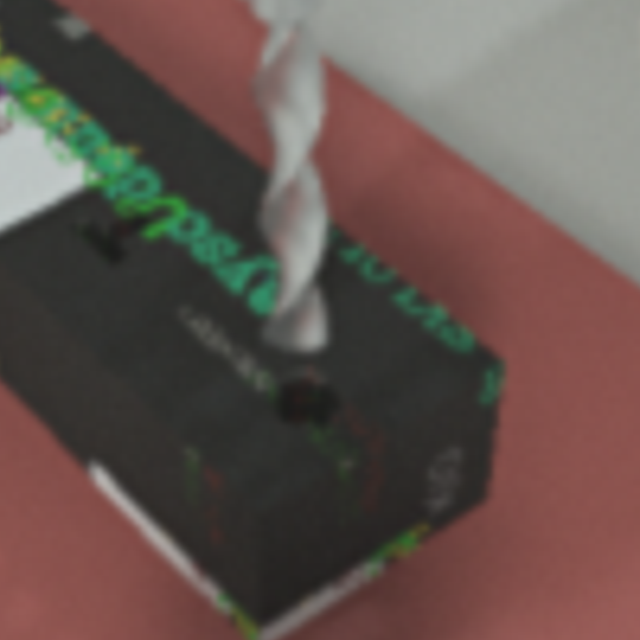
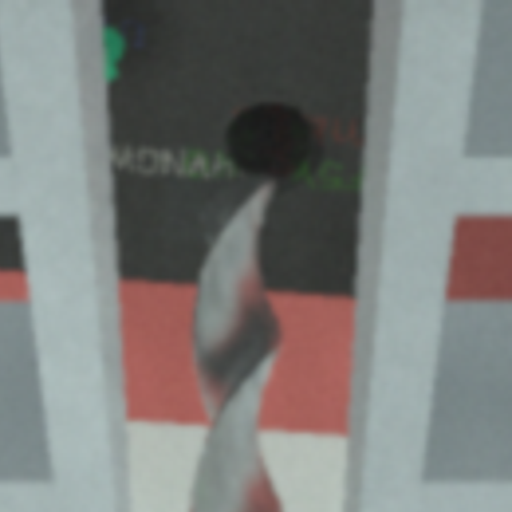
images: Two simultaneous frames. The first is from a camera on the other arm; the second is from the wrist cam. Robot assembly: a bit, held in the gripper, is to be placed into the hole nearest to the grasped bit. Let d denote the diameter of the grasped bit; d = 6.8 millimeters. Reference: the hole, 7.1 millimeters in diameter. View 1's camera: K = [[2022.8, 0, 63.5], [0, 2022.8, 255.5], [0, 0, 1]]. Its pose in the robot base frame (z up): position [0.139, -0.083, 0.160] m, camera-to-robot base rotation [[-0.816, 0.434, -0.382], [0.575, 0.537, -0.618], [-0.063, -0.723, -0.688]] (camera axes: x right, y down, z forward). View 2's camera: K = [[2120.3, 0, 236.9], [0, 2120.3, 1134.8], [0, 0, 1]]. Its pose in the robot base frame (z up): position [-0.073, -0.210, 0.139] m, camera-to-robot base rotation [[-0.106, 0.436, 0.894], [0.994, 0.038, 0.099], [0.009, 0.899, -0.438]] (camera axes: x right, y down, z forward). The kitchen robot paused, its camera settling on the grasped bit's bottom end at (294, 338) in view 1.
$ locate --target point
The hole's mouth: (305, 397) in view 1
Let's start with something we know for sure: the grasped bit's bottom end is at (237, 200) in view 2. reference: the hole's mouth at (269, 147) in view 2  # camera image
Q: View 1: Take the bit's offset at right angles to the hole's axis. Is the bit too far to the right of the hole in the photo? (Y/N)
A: N
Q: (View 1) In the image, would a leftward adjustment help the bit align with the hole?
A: No
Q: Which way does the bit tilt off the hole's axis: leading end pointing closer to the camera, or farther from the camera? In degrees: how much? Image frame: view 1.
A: Farther, 1°
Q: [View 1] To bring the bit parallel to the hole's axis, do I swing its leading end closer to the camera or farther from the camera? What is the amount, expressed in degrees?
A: Closer, 1°
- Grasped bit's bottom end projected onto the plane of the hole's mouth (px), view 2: (236, 139)
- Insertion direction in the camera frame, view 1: [0.06, 0.72, 0.69]
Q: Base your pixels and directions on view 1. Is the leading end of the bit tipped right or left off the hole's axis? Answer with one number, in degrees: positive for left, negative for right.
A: -2
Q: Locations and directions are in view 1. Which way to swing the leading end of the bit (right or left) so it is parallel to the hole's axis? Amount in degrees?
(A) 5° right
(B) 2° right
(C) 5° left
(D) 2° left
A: D
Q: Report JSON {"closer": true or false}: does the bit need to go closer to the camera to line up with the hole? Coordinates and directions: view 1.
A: {"closer": true}
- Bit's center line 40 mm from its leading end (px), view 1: (286, 44)
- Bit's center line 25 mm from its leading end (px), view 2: (237, 458)
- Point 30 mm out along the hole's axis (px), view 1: (311, 190)
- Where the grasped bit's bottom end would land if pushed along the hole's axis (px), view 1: (293, 381)
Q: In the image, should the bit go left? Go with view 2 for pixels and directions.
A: No
